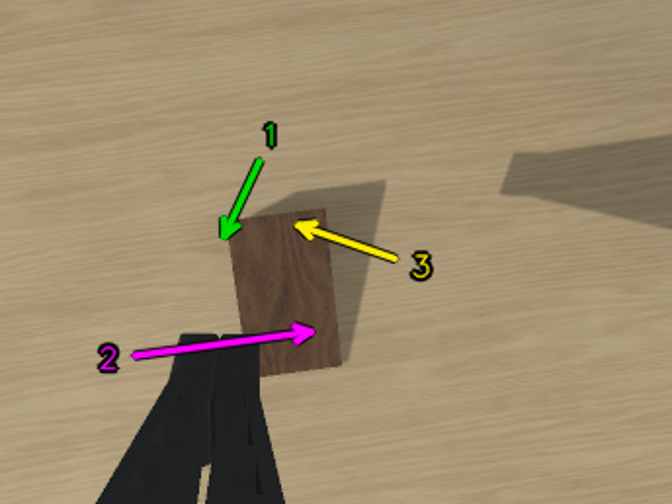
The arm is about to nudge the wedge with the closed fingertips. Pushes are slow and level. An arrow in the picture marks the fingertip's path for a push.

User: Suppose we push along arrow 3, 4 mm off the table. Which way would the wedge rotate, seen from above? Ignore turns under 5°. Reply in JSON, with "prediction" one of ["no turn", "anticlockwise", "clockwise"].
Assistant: {"prediction": "anticlockwise"}
